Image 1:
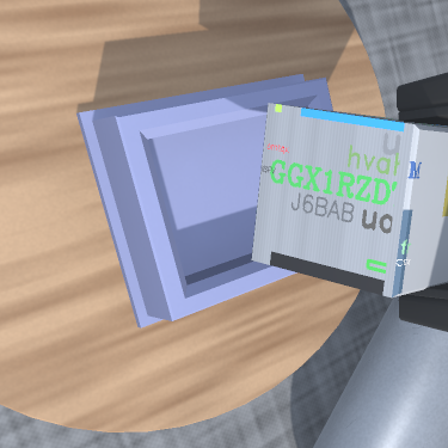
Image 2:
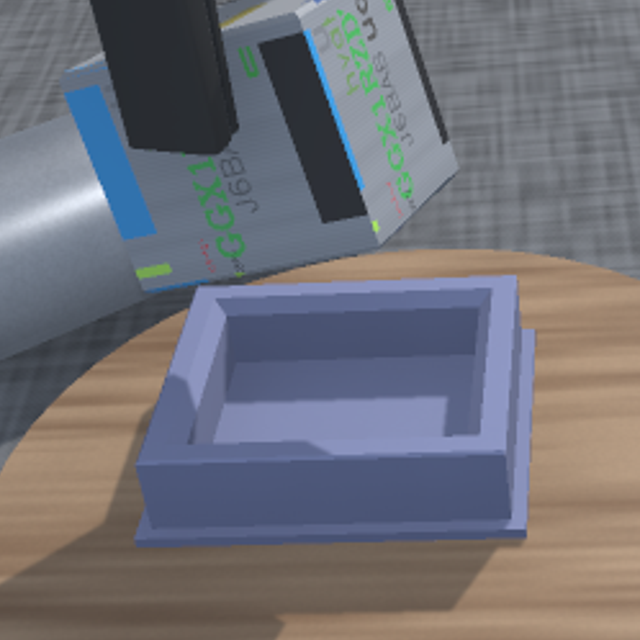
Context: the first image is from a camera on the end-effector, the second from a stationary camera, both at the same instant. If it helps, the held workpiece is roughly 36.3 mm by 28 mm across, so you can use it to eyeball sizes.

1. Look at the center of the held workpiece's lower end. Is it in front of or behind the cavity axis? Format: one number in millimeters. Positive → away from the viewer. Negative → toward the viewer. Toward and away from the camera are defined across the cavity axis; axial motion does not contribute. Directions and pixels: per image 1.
+1
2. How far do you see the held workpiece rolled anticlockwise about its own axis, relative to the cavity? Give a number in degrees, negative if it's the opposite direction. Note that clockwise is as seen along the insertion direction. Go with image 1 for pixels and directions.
-15
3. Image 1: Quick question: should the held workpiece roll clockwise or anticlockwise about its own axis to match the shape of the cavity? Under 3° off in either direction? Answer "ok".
Anticlockwise
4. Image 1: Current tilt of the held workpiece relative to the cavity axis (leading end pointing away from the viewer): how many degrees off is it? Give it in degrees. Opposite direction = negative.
-17
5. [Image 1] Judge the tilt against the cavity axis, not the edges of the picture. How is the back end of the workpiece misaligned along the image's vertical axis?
Tilted down
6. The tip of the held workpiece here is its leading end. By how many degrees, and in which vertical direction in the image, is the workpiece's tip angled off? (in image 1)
11° up
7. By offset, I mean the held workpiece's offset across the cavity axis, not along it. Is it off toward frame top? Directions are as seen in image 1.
Yes
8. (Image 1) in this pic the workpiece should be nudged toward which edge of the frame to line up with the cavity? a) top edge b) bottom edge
b
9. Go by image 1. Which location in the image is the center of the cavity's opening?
[256, 189]
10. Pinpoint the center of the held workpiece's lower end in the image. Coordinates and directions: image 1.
[321, 181]
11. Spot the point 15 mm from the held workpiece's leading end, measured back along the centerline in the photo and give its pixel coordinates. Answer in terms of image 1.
[384, 193]
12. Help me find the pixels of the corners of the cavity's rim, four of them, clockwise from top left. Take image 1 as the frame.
[151, 138], [313, 104], [341, 231], [191, 286]
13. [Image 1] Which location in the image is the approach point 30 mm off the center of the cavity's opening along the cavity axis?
[338, 186]
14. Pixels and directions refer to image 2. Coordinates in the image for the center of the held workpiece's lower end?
[306, 232]
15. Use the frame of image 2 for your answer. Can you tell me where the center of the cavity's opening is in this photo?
[337, 362]
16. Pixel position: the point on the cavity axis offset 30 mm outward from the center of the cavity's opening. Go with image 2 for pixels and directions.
[308, 184]
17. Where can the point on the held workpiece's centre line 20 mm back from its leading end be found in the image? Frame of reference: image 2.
[255, 95]
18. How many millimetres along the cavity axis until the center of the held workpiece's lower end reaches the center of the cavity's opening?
23 mm
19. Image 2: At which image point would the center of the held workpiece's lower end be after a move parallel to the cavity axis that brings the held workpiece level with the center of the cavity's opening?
[328, 366]
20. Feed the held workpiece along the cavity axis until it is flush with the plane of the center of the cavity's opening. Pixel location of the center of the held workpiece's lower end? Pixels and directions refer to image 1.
[259, 184]
